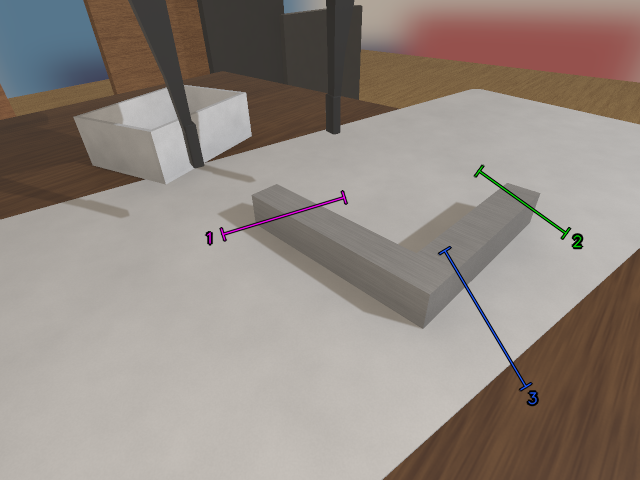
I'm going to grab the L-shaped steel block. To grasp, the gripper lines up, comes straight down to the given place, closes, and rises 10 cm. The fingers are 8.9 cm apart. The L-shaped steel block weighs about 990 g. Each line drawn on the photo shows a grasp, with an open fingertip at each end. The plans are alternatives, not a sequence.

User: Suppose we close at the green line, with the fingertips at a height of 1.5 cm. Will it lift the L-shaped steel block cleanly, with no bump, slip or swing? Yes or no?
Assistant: No

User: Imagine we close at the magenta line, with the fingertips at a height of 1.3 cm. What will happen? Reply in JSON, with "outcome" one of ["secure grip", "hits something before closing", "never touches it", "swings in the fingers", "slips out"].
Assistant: {"outcome": "swings in the fingers"}
